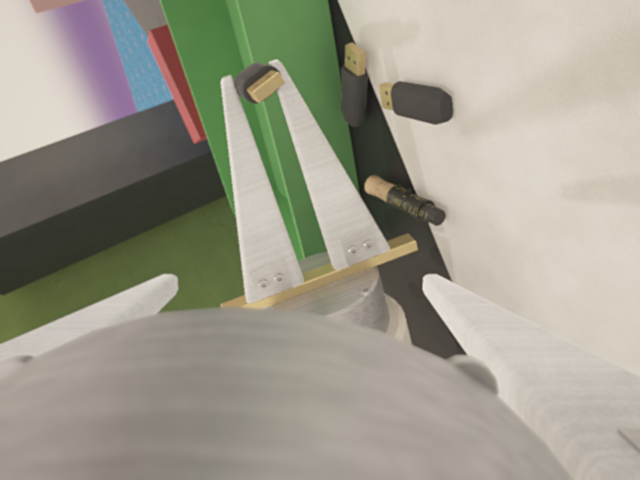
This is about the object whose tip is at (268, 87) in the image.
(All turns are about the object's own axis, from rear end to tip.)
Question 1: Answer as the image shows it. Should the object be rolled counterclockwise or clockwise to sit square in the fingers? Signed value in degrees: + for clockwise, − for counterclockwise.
+18

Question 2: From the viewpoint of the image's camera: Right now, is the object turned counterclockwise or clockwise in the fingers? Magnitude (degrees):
counterclockwise, 18°

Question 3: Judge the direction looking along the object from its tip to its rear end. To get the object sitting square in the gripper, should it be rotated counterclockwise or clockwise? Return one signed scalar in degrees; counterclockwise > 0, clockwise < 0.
-18

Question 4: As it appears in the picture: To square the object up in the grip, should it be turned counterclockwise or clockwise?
clockwise
